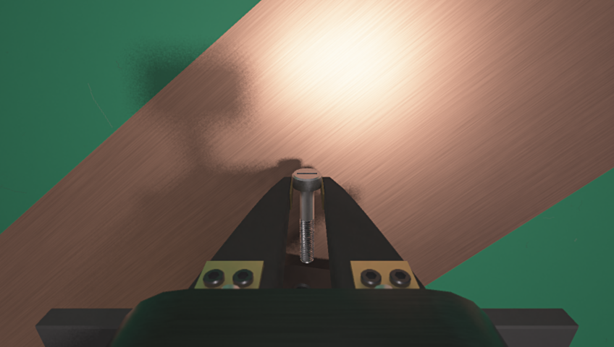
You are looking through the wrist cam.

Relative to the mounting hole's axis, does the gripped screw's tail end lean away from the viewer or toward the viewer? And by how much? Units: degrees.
8 deg toward
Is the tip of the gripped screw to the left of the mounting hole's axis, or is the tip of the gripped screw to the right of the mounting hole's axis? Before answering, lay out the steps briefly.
Tip at (307, 258), mounting hole at (303, 289)
Gap along the axis ≈ 14.0 mm
Pushed straight in, it lands at (302, 279)
Its miss has a component of 3.0 px to the left
Scale that way ≈ 1.73 px/mm
Offset = 3.0 / 1.73 = 1.7 mm
Answer: Left
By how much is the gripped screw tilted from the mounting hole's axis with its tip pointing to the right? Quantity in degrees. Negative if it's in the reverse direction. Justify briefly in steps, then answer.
Tip at (307, 258)
50 mm back along its center line: (307, 181)
If it were straight, that would be at (324, 178)
The difference has a component of 16.2 px to the left
At about 1.91 px/mm, that's 16.2 / 1.91 = 8.5 mm
Its tail end leans asin(8.5 / 50) = 10° that way, so its tip points to the right
Answer: +10
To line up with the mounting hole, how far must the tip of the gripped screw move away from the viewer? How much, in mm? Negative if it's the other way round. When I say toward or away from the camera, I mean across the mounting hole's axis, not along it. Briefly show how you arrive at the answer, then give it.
Tip at (307, 258), mounting hole at (303, 289)
Gap along the axis ≈ 14.0 mm
Pushed straight in, it lands at (302, 279)
Its miss has a component of 10.3 px away from the viewer
Scale that way ≈ 1.1 px/mm
Offset = 10.3 / 1.1 = 9.4 mm
Answer: -9.4
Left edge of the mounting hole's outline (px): (295, 288)
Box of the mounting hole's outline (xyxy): [295, 284, 310, 295]
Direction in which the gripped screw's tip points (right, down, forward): [0.00, 0.92, 0.40]
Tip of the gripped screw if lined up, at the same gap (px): (307, 268)
